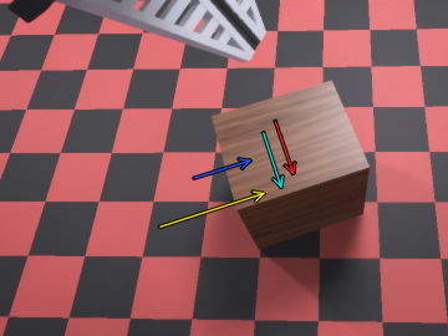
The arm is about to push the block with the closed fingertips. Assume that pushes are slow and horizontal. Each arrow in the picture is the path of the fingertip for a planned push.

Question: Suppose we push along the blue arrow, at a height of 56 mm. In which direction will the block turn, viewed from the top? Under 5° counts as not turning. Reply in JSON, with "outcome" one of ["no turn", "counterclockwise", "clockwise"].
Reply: {"outcome": "no turn"}
